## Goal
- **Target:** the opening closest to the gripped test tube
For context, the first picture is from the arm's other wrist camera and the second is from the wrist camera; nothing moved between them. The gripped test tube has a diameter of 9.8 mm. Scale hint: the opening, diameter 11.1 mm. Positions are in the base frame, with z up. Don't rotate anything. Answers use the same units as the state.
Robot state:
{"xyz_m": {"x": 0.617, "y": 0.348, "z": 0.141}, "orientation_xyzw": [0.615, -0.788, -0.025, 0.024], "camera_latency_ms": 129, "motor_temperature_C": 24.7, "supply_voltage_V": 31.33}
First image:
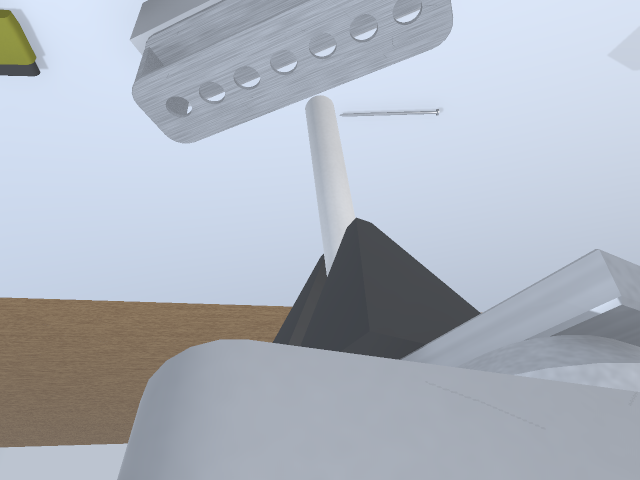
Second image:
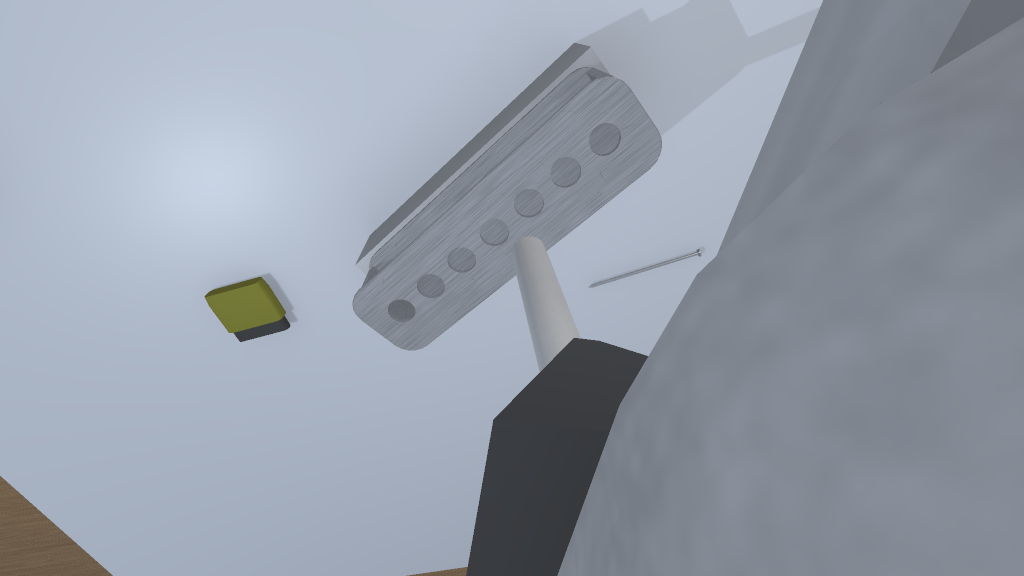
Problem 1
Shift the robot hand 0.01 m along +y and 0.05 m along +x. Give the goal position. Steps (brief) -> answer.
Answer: Now at {"x": 0.617, "y": 0.348, "z": 0.141}
Move by {"x": 0.050, "y": 0.010, "z": 0.000}
x: 0.617 + 0.050 = 0.667
y: 0.348 + 0.010 = 0.358
z: 0.141 + 0.000 = 0.141
Answer: {"x": 0.667, "y": 0.358, "z": 0.141}
